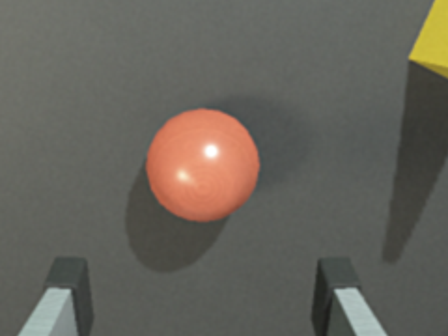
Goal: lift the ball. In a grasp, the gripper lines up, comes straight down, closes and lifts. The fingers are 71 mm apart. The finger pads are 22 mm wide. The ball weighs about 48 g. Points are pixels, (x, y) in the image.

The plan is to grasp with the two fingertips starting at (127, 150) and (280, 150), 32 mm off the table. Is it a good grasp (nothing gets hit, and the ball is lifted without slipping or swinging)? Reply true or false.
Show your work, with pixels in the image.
Way in: clear.
The fingers overlap it by 21 mm from their tips.
Width at the pads: 51 mm
Once gripped, the pads press on it about 10° from head-on.
Weight: about 48 g
Center of mass: (202, 165), 10 mm horizontally from the middle of where it's gripped
The pads can hold that.
Answer: true
